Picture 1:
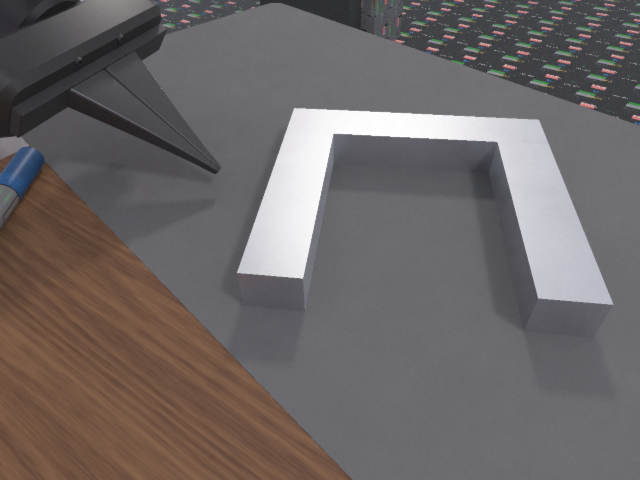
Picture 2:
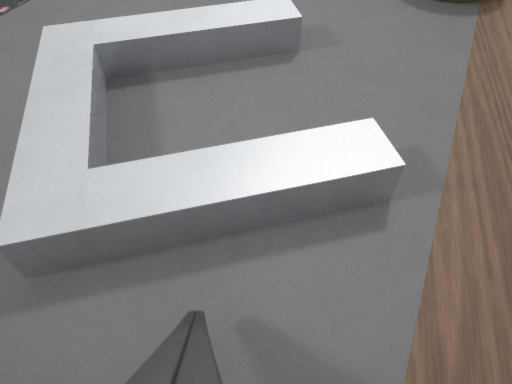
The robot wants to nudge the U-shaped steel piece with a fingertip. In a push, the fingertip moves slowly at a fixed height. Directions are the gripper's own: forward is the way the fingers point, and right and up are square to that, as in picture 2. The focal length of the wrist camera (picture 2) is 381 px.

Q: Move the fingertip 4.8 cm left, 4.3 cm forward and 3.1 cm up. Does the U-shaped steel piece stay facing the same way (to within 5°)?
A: No.

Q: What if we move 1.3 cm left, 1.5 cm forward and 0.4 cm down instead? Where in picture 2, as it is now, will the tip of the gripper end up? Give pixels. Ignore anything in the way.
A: (169, 301)

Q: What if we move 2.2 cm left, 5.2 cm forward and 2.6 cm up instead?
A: (163, 198)
